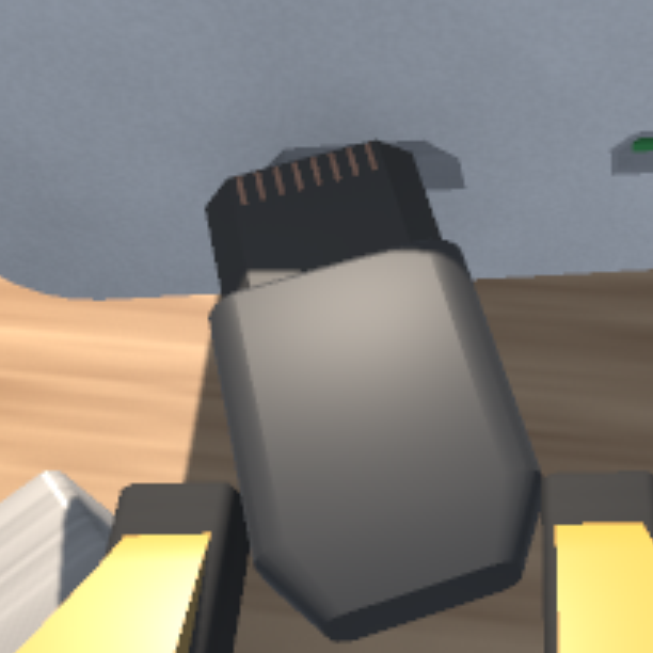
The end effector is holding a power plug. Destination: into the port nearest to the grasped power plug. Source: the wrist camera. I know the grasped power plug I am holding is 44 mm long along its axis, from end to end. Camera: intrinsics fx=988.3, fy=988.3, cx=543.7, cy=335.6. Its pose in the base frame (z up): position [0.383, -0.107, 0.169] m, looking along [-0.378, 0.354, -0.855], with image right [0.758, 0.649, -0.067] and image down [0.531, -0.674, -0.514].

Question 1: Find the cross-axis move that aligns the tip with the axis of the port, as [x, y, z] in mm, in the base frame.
[2.4, 2.1, -6.2]

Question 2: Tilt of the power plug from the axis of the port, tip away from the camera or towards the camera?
Away

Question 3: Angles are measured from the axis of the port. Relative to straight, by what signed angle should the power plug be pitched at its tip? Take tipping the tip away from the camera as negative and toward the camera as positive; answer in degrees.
+5°

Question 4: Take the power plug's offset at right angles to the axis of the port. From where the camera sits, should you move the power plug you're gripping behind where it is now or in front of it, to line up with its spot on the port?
Behind

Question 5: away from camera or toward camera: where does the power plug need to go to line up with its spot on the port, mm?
away from camera, 4.9 mm

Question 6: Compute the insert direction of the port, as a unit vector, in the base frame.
[-0.67, 0.75, 0.00]

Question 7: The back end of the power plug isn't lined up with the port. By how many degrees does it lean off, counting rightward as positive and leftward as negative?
+16°

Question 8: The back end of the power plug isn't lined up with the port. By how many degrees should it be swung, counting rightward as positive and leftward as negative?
-16°

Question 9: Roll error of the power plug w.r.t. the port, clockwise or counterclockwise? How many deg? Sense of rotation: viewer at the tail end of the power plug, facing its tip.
3° clockwise

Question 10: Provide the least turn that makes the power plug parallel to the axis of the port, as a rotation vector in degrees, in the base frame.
[0, 0, -17]
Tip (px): (311, 182)
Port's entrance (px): (362, 170)
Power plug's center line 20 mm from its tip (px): (355, 347)
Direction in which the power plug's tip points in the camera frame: [-0.32, -0.81, 0.50]
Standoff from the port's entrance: 6.7 mm
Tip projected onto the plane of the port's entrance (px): (317, 132)
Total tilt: 17°
